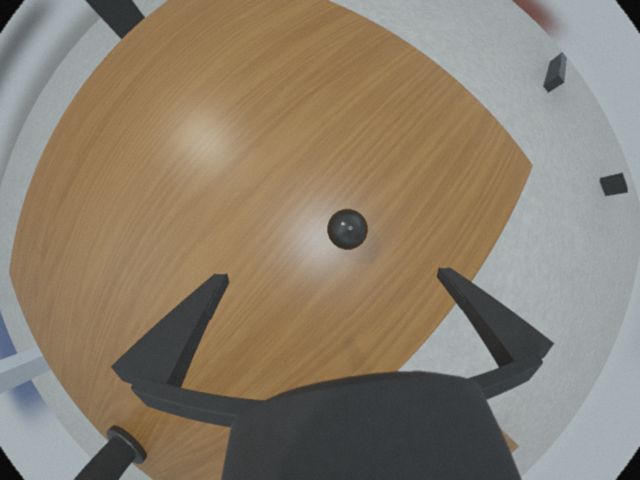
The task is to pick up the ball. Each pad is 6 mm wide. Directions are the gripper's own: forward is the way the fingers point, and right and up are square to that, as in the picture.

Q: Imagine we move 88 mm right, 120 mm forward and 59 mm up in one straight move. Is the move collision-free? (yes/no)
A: yes

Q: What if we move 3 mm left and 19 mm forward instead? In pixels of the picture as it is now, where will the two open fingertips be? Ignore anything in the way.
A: (233, 260) and (419, 256)

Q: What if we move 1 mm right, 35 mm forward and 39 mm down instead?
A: (255, 296) and (405, 292)

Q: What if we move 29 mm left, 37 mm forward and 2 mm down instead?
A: (206, 248) and (371, 246)

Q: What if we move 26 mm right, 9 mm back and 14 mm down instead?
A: (278, 312) and (474, 298)

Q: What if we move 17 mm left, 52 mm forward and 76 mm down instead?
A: (246, 317) and (372, 315)

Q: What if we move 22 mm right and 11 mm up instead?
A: (267, 258) and (473, 251)

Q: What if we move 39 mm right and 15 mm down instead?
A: (306, 301) and (482, 287)

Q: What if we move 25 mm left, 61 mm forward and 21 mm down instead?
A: (227, 257) and (366, 254)
